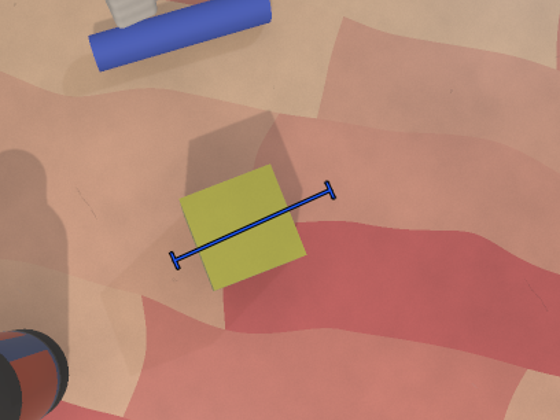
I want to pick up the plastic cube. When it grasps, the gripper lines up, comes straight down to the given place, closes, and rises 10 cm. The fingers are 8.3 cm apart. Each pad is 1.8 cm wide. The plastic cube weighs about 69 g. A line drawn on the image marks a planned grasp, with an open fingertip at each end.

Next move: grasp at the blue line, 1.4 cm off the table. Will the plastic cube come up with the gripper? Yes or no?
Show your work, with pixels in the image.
Open fingertips: [174, 260] and [330, 190]
Way in: clear.
The fingers overlap it by 2.8 cm from their tips.
Width at the pads: 4.1 cm
Once gripped, the pads press on it head-on.
Weight: about 69 g
Center of mass: [239, 232], 0.2 cm horizontally from the middle of where it's gripped
The pads can hold that.
Answer: Yes
